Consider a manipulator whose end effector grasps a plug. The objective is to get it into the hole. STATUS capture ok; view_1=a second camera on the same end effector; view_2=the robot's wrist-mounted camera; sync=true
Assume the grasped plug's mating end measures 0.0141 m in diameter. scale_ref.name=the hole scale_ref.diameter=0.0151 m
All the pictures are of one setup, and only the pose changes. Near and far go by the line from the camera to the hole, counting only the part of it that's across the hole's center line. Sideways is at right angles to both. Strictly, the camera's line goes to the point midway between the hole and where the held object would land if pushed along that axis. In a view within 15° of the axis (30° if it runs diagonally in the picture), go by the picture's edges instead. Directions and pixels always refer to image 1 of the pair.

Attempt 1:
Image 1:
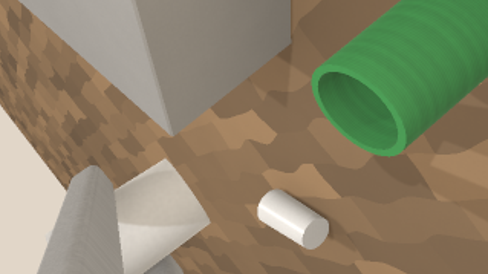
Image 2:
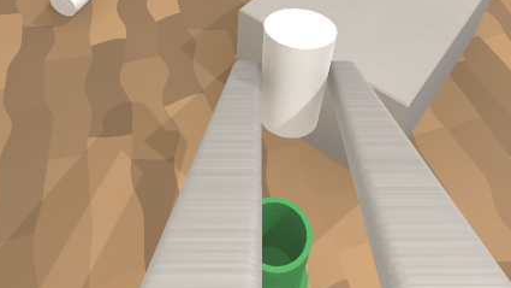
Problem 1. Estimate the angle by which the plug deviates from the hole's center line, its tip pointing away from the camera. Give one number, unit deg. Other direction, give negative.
-9
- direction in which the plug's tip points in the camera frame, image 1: [0.83, -0.56, 0.00]
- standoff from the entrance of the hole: 2.59 cm

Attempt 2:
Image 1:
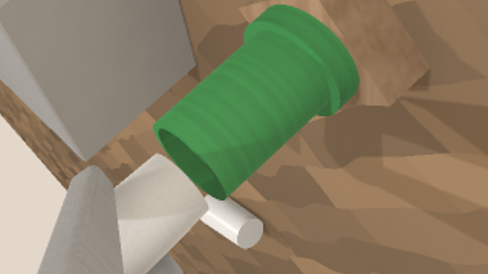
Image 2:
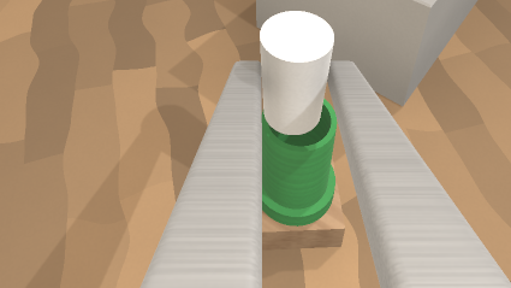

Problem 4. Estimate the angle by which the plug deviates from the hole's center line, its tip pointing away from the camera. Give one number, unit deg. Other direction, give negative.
0
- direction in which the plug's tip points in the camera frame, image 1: [0.75, -0.65, 0.15]
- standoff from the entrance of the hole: 0.33 cm

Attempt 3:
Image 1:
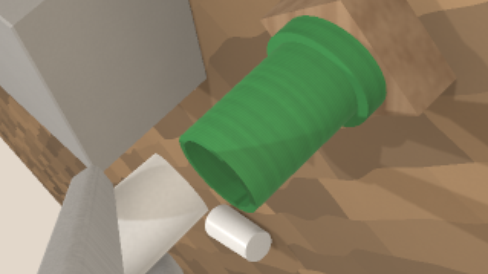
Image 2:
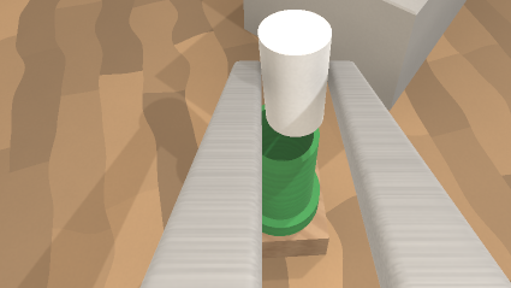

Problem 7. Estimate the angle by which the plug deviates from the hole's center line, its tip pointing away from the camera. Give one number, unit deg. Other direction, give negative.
-7
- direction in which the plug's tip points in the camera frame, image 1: [0.74, -0.66, 0.06]
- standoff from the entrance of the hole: 0.54 cm
